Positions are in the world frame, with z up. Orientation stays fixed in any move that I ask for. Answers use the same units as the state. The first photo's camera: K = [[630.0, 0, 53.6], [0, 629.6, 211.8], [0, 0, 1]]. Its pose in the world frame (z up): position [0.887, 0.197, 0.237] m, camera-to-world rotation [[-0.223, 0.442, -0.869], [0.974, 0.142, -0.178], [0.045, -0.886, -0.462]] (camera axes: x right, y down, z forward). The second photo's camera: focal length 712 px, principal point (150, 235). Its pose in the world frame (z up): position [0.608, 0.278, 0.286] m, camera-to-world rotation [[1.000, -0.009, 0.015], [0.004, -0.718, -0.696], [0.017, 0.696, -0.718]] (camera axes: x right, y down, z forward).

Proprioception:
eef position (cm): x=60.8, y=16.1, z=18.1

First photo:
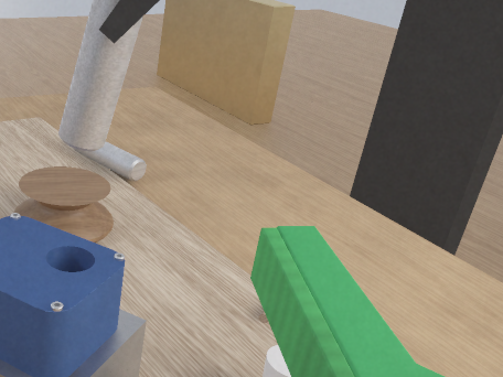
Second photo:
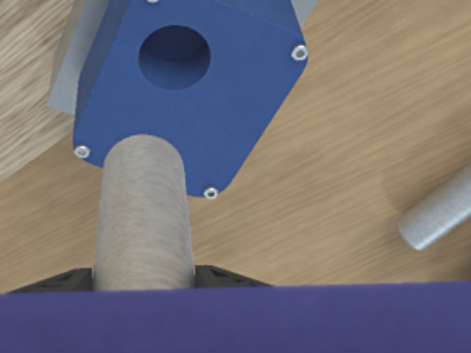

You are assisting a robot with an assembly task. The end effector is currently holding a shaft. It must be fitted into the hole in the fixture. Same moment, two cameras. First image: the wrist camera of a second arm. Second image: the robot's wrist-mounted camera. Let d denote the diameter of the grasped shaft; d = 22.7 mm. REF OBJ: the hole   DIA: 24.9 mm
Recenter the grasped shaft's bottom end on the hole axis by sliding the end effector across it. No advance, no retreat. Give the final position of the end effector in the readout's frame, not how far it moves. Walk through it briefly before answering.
Now at x=60.8, y=16.1, z=18.1
Move by x=1.1, y=0.1, z=0.0
x: 60.8 + 1.1 = 61.9
y: 16.1 + 0.1 = 16.2
z: 18.1 + 0.0 = 18.1
Final answer: x=61.9, y=16.2, z=18.1
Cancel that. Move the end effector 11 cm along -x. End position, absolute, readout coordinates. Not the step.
x=49.8, y=16.1, z=18.1
